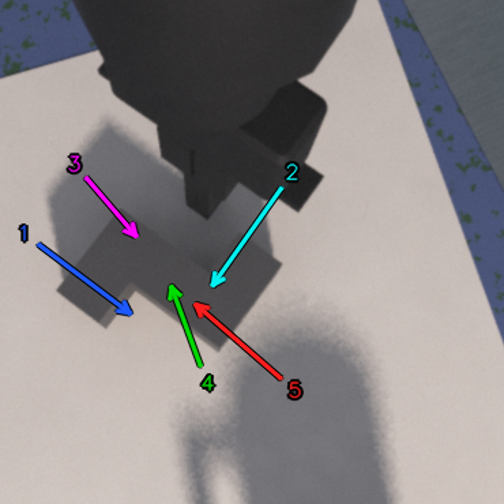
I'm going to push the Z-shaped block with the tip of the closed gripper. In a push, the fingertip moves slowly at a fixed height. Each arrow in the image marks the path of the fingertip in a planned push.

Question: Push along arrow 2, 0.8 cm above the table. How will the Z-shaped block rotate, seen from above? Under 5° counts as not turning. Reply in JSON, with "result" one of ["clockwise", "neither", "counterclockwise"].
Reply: {"result": "clockwise"}
